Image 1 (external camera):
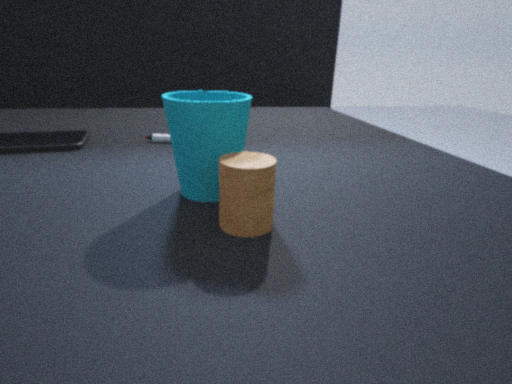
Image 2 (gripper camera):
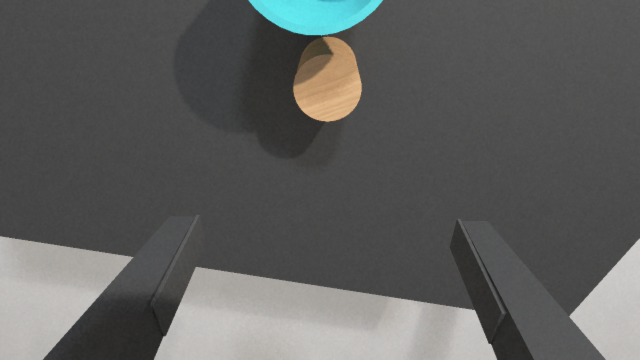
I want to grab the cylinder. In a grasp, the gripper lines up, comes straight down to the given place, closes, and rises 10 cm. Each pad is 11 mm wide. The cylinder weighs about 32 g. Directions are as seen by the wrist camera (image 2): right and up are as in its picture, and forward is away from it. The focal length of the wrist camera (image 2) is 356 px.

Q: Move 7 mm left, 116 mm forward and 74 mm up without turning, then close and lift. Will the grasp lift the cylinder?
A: Yes.

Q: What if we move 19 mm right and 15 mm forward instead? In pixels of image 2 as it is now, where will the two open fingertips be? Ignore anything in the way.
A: (273, 223) and (492, 226)

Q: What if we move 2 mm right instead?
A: (210, 229) and (459, 233)

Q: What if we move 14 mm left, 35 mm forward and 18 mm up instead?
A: (196, 170) and (383, 172)
